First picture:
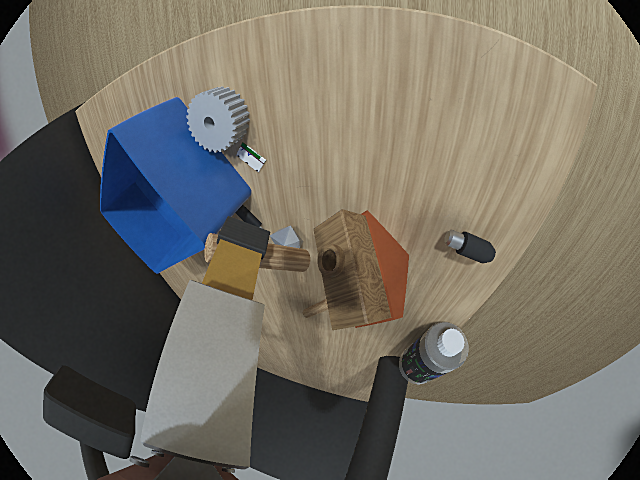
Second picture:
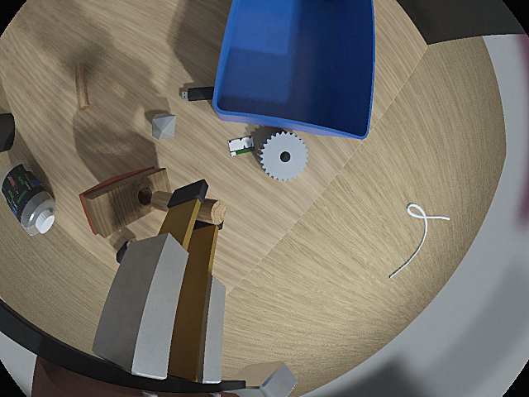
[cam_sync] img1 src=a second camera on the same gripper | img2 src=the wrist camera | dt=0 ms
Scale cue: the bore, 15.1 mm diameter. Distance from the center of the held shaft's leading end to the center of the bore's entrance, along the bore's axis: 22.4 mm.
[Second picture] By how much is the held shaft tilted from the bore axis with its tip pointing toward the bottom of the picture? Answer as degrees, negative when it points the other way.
-3
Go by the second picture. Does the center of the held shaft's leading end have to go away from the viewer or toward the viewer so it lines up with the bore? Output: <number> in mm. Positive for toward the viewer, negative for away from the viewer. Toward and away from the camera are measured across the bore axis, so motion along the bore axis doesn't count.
-1.0
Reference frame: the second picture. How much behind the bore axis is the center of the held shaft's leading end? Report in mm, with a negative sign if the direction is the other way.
-1.0
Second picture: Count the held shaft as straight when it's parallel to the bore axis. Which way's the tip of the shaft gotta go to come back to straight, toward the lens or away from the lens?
Away
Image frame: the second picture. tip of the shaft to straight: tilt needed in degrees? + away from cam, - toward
+3°
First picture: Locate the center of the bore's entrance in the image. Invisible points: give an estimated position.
(327, 260)
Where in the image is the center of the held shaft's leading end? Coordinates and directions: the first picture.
(302, 260)
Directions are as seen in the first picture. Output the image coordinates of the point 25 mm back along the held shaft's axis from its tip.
(268, 256)
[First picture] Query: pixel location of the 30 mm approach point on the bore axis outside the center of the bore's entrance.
(291, 257)
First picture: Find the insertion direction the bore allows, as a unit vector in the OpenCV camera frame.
[0.76, 0.11, 0.64]
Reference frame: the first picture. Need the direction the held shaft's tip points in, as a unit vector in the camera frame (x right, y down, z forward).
[0.72, 0.15, 0.68]
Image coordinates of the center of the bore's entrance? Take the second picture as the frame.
(145, 196)
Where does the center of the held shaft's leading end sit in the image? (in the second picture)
(158, 200)
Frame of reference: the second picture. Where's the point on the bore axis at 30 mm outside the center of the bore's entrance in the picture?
(165, 198)
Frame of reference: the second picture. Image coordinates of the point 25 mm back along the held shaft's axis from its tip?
(179, 204)
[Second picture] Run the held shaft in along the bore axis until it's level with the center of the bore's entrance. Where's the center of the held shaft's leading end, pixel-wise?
(144, 198)
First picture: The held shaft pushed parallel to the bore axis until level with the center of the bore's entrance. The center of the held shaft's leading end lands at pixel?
(329, 262)
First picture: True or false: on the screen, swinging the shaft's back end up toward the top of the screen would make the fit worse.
True
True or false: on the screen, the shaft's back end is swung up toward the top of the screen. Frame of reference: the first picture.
True
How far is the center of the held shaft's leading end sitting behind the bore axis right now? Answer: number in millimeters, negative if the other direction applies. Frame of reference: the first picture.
-1.8
